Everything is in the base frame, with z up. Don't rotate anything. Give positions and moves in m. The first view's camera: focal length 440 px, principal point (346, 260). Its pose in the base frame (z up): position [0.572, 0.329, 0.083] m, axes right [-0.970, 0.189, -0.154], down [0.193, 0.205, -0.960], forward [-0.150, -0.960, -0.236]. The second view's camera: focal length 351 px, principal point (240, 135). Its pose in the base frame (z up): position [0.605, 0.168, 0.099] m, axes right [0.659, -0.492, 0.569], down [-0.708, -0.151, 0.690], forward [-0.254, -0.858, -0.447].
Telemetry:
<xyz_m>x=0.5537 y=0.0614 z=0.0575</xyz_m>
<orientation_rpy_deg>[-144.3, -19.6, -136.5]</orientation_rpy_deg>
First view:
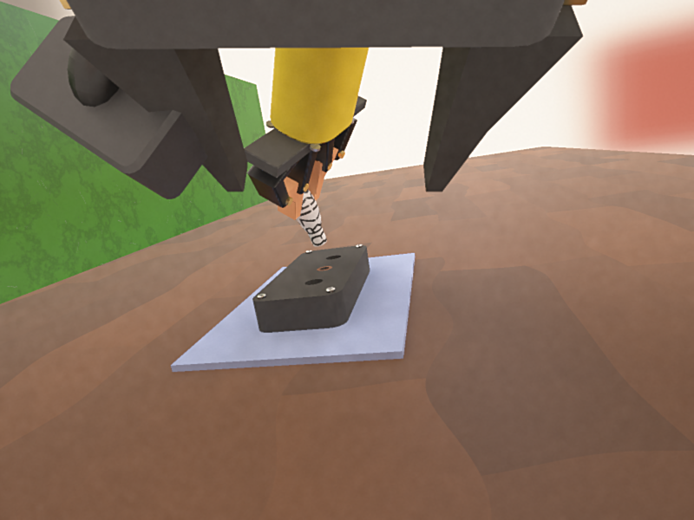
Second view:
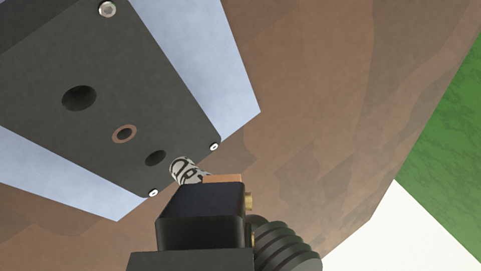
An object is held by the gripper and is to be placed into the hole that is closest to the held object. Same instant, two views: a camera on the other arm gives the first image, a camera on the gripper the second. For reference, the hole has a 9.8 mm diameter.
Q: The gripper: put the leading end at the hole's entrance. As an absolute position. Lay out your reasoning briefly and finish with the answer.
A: Now at x=0.5537 y=0.0614 z=0.0575
Move by x=-0.0067 y=0.0013 z=-0.0108
x: 0.5537 - 0.0067 = 0.5470
y: 0.0614 + 0.0013 = 0.0627
z: 0.0575 - 0.0108 = 0.0467
Answer: x=0.5470 y=0.0627 z=0.0467
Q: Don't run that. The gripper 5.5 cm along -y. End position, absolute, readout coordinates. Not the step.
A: x=0.5537 y=0.0064 z=0.0575
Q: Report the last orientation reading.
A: [-144.3, -19.6, -136.5]
